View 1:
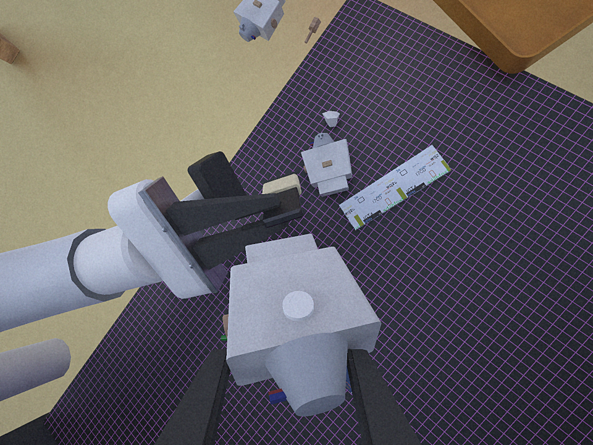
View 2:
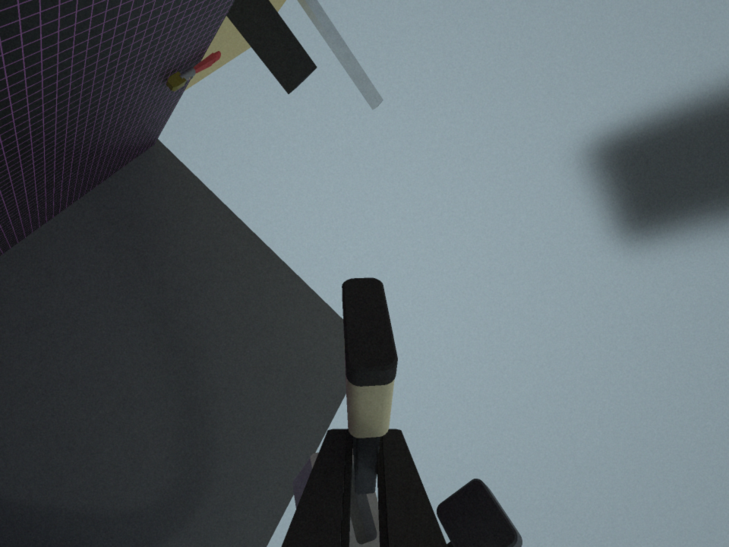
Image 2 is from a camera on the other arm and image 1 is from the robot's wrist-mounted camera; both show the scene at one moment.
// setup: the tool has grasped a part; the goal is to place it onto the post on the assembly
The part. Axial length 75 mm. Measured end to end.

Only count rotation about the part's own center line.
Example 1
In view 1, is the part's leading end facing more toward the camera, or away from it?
Away

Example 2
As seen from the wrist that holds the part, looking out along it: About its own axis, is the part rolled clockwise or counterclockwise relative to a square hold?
Counterclockwise

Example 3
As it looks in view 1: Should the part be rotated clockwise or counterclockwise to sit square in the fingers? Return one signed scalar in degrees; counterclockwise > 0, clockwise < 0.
-3.4
